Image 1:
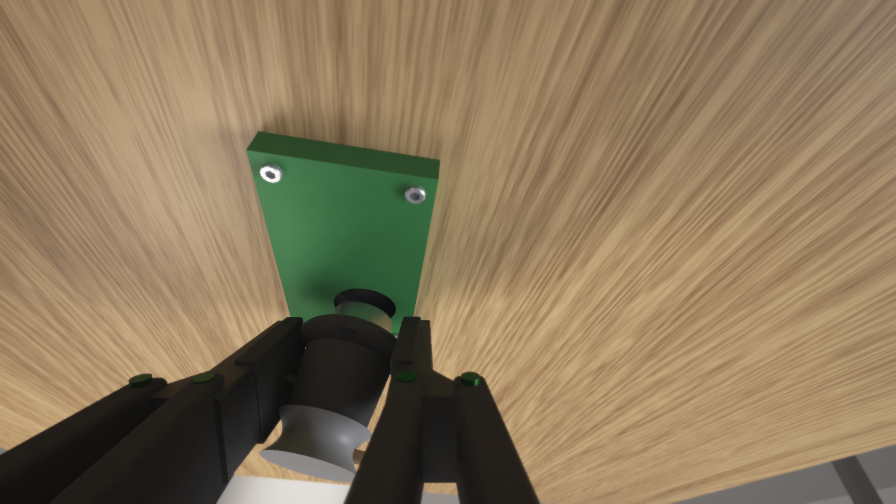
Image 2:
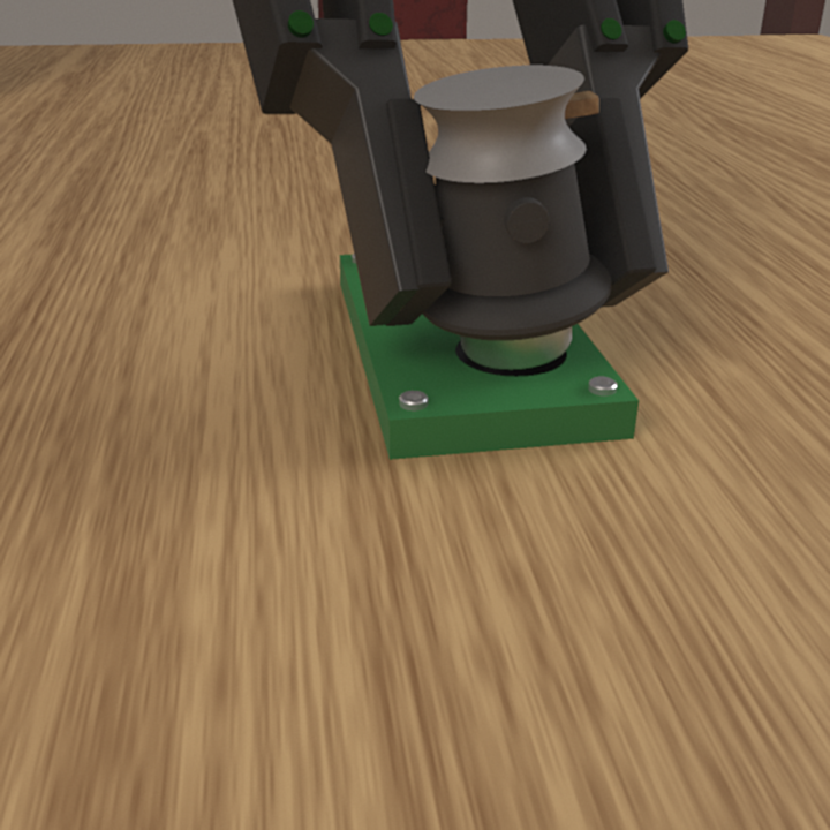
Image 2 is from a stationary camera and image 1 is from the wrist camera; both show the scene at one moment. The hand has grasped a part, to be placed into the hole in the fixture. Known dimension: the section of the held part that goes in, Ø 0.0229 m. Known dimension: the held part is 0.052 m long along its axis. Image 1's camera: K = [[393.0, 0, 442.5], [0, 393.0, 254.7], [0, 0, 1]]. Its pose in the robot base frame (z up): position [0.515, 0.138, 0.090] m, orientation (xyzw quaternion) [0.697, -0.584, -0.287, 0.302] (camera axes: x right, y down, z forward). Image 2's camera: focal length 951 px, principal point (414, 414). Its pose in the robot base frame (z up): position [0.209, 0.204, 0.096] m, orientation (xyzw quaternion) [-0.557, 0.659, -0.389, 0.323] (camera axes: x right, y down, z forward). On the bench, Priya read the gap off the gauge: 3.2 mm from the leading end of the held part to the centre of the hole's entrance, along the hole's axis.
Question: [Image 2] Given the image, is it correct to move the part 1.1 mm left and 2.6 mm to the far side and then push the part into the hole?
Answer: Not yet. Swing the part's rear end 7° right and 3° to the far side, pivoting on its tip. Then make that move, and slide it straight in.
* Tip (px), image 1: (364, 317)
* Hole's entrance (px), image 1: (365, 306)
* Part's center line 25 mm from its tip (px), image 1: (341, 380)
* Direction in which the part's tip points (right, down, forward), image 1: [0.18, -0.75, 0.64]
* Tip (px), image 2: (516, 343)
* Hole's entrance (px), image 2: (511, 351)
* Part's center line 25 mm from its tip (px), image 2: (508, 229)
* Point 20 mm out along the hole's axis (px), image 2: (516, 261)
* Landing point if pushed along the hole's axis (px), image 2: (515, 356)
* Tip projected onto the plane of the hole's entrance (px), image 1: (365, 310)
